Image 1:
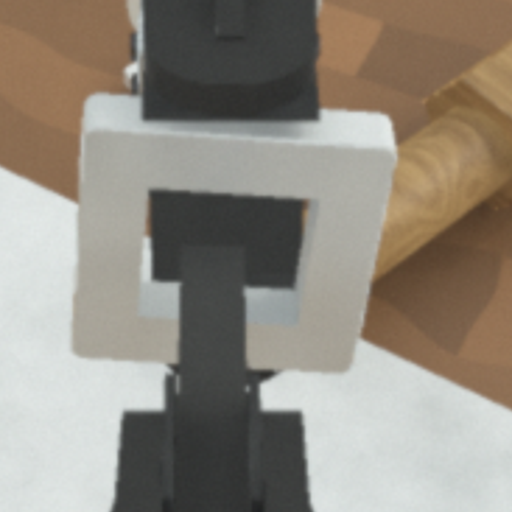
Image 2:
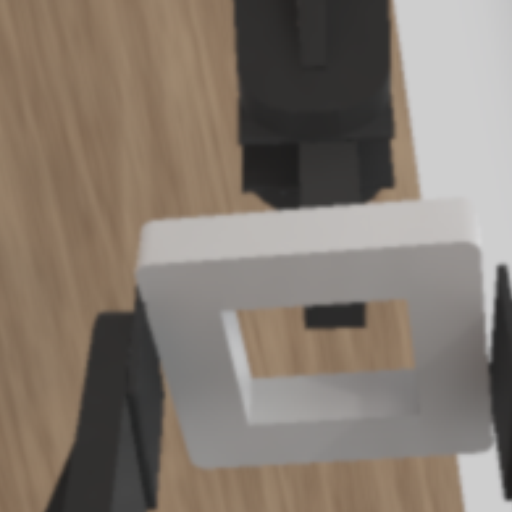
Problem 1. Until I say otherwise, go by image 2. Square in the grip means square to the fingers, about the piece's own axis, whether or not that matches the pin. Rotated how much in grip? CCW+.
+5°
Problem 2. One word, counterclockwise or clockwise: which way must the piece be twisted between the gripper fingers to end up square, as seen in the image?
clockwise
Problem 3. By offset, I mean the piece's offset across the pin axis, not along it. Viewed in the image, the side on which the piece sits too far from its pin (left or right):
Left
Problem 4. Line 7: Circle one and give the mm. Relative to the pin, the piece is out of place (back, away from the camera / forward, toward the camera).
Forward, toward the camera, 1.5 mm
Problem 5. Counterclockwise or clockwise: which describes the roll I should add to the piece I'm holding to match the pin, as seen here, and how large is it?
Clockwise, 5°.
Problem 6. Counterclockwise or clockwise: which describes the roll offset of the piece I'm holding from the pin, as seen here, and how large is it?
Counterclockwise, 5°.
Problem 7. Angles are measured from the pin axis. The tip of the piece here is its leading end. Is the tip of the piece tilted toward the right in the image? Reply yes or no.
yes
